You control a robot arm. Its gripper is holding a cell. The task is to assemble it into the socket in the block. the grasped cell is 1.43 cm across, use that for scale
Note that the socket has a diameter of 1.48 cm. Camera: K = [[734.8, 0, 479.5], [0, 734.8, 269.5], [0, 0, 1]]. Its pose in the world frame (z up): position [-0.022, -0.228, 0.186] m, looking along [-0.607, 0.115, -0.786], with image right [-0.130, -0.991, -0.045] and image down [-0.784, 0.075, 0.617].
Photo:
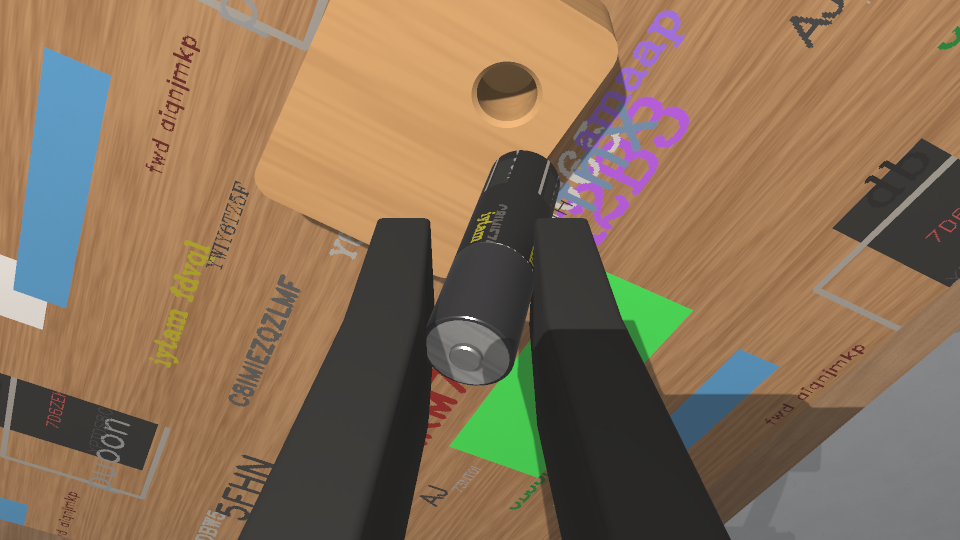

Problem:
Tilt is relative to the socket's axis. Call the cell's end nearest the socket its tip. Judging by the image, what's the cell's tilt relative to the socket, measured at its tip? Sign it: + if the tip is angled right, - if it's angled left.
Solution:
10°

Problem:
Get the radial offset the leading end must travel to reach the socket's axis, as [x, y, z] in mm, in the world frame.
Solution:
[0.8, 4.1, 0.0]

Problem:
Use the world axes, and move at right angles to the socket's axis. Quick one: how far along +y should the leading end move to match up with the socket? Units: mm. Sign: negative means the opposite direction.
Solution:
4.1

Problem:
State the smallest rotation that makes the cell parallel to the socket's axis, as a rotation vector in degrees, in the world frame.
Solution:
[10, -1, 0]

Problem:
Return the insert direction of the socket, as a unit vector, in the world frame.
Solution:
[0.00, 0.00, -1.00]

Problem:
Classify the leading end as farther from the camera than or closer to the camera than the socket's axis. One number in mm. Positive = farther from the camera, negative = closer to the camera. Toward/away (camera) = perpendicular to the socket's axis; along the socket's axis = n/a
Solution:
0.4

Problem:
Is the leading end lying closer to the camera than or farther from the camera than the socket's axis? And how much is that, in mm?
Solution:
0.4 mm farther

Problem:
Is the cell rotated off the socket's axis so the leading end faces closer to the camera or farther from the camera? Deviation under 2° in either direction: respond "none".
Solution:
none

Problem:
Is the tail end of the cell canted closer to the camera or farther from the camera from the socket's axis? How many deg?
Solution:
0°

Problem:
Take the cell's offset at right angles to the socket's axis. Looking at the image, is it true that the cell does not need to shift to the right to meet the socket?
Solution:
Yes

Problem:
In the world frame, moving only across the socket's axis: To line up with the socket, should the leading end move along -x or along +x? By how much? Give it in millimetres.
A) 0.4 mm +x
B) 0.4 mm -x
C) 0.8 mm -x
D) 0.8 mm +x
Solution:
D

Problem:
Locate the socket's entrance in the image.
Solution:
[507, 95]

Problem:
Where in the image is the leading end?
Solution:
[524, 180]

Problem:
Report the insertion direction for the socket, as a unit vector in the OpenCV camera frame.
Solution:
[0.04, -0.62, 0.79]

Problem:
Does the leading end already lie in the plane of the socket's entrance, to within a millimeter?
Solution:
no

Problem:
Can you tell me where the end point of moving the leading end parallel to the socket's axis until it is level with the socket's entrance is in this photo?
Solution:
[524, 97]

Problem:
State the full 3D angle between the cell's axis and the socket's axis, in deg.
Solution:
10
